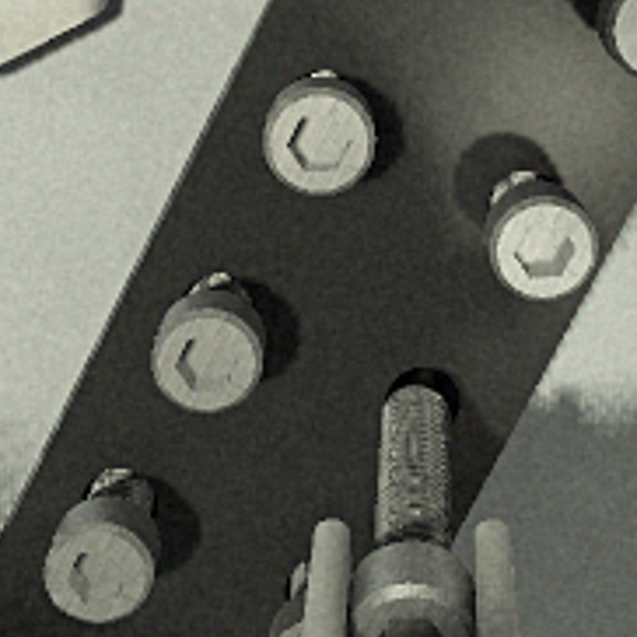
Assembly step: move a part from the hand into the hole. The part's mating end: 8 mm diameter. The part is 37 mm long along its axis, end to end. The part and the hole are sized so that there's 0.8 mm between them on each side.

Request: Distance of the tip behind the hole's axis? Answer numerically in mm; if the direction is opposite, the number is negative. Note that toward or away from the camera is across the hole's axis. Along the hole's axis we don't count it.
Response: -3.5
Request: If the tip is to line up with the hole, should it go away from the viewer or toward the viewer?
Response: Away
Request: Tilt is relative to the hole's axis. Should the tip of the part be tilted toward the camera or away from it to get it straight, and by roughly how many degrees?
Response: Away from the camera, 7.3°
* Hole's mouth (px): (422,402)
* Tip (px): (415,413)
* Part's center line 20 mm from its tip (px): (413,524)
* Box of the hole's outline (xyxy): [384, 367, 460, 438]
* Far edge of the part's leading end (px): (419,441)
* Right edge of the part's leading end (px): (448,410)
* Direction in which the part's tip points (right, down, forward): [0.00, -0.27, 0.96]
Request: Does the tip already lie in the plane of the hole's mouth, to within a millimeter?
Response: No
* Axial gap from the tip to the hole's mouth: 9.7 mm
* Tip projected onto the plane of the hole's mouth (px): (411,378)
